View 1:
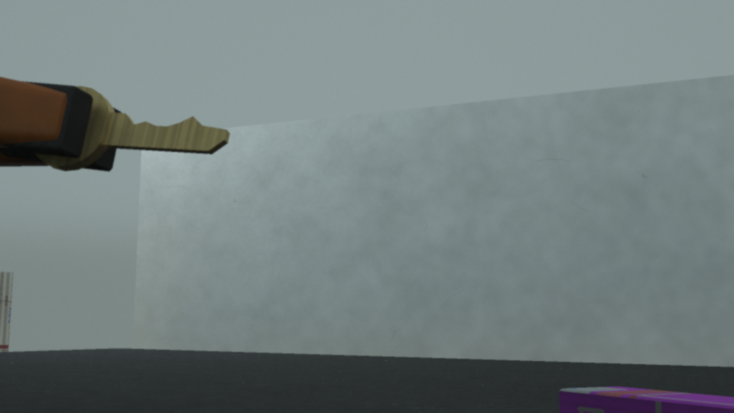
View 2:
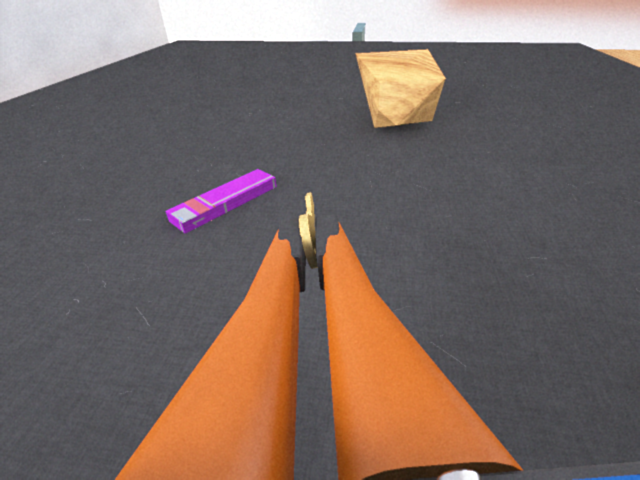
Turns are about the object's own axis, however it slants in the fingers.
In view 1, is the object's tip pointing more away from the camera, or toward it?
toward
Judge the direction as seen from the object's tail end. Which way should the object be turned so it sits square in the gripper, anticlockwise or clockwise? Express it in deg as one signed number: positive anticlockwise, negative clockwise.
-8.6
